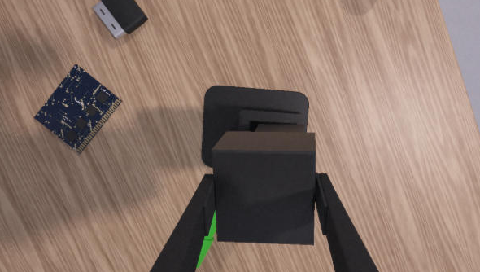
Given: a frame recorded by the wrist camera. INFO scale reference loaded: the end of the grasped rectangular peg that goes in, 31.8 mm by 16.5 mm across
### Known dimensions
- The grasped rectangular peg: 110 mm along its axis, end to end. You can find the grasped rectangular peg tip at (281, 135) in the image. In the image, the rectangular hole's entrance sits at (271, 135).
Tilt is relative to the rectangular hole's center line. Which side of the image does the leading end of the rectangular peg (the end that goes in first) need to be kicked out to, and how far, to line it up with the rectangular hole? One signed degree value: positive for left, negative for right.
7°
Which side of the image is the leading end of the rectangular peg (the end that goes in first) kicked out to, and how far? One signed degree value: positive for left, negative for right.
-7°
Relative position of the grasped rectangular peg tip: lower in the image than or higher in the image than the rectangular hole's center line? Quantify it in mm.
Higher, 0.3 mm
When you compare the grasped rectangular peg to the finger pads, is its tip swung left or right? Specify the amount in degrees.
Right, 6 degrees
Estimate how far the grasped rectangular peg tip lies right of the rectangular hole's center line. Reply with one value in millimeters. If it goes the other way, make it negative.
+6.9
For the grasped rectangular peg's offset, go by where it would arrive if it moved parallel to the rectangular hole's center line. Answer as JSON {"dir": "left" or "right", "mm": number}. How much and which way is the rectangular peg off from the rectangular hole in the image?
{"dir": "right", "mm": 6.9}
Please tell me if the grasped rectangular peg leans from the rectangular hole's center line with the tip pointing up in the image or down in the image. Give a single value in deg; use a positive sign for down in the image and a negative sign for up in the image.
-9
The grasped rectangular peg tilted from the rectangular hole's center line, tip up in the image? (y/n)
Yes
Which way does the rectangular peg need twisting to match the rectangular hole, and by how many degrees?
Clockwise, 5°
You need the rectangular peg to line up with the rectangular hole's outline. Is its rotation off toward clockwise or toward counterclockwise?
It's off toward counterclockwise.
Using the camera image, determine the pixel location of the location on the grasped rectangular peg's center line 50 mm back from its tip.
(275, 157)
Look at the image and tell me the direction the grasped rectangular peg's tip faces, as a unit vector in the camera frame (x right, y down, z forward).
[0.09, -0.29, 0.95]
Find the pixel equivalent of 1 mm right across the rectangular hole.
1.4
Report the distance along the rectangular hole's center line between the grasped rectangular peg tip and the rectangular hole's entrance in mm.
Can't tell exactly from nearly end-on: roughly 2 to 31 mm. A look from the side would settle it.
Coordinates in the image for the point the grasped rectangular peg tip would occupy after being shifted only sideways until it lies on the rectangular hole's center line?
(271, 135)
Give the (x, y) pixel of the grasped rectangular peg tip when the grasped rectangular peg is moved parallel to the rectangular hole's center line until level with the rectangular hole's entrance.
(281, 134)
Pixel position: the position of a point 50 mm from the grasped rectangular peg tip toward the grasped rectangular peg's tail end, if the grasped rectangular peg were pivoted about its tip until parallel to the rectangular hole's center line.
(285, 144)
